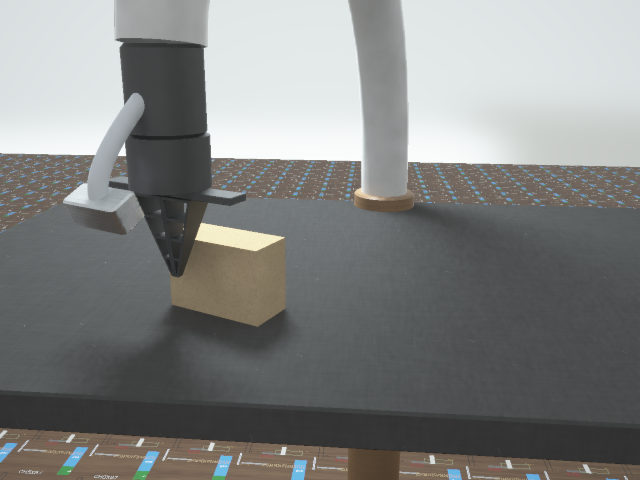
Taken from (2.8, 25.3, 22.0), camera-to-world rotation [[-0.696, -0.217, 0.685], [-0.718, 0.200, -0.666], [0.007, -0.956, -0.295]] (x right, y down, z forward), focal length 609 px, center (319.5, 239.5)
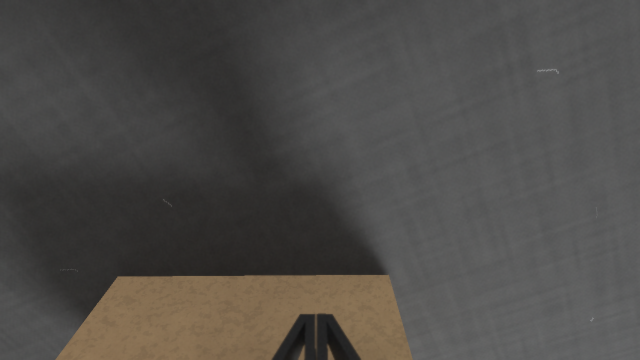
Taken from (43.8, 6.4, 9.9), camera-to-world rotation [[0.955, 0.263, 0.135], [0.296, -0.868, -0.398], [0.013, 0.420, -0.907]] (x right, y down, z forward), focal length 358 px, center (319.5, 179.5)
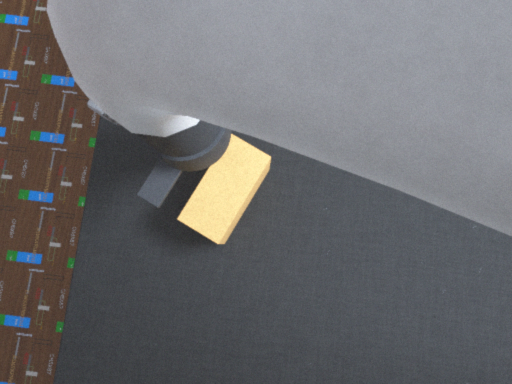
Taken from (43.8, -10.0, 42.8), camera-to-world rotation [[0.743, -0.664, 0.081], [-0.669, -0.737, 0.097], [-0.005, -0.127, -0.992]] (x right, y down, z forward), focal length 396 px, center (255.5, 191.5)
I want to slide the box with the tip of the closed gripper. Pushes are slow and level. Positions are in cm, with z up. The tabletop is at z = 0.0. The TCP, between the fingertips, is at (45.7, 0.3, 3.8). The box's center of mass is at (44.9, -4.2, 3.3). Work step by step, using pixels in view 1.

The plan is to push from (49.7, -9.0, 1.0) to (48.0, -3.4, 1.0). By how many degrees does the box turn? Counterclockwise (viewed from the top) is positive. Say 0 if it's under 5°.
Center of mass: (227, 271)
Path: (238, 269) to (200, 288)
Looking along the push, its line passes 3.2 cm right of the center of mass.
Pushing on the right turns it counterclockwise.
Answer: 27
